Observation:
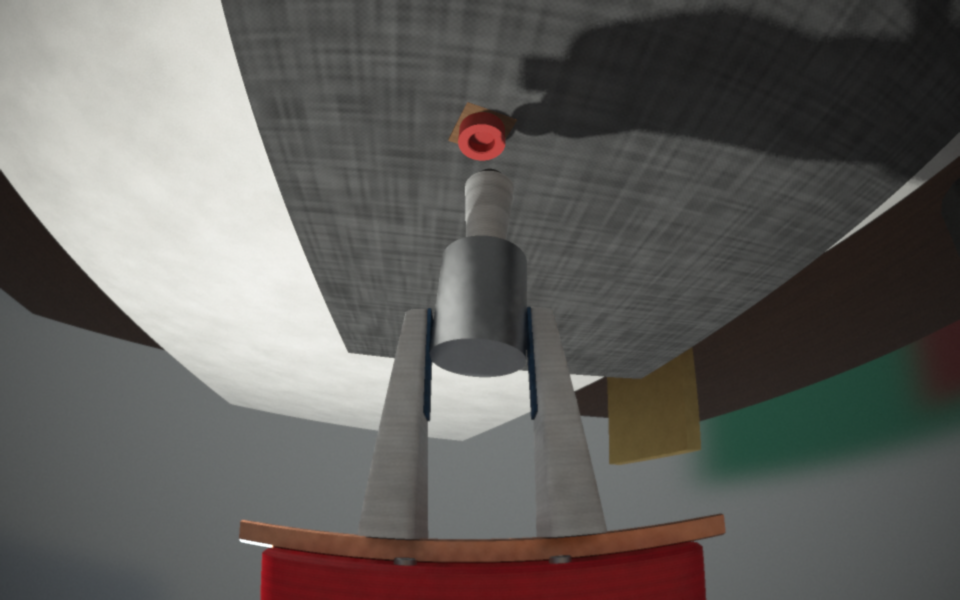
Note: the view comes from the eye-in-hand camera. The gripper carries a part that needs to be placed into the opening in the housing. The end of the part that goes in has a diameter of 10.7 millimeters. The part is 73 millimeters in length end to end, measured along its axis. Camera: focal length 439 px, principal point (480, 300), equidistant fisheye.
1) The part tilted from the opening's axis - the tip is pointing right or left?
Right
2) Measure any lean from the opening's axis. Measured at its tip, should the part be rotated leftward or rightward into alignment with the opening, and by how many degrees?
Leftward, 2°
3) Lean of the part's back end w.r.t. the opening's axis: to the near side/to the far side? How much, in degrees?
0°
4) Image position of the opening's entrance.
(481, 143)
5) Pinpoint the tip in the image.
(490, 178)
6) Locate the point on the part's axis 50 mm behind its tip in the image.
(482, 290)
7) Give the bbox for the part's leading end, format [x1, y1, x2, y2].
[476, 168, 503, 188]
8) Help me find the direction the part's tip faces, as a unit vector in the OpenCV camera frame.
[0.06, -0.85, 0.52]
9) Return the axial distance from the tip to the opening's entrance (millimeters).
22.1 mm
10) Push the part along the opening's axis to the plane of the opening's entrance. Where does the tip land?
(490, 142)
